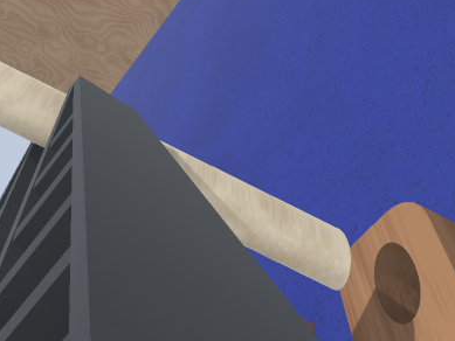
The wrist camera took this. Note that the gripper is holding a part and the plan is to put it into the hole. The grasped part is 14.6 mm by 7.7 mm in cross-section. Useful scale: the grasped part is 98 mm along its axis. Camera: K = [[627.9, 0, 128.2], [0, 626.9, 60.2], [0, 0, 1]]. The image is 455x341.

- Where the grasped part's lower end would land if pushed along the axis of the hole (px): (398, 287)
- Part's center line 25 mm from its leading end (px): (206, 194)
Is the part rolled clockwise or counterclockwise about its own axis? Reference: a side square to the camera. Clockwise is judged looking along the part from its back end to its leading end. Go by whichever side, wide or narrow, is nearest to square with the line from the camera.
Clockwise
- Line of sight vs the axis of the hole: 51.6 degrees
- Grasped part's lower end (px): (335, 257)
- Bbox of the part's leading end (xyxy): [321, 228, 350, 290]
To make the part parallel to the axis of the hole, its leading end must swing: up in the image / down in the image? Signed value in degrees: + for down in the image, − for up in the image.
-1.0
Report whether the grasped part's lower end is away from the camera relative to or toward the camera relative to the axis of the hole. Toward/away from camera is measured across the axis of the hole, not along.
Toward
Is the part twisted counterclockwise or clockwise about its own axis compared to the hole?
Counterclockwise
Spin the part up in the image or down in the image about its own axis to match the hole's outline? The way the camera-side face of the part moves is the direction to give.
Down
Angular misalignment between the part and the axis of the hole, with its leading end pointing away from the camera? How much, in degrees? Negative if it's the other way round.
-7.9
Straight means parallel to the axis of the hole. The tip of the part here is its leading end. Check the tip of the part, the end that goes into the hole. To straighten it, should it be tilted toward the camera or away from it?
Away from it
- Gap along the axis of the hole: 13.5 mm
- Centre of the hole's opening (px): (396, 281)
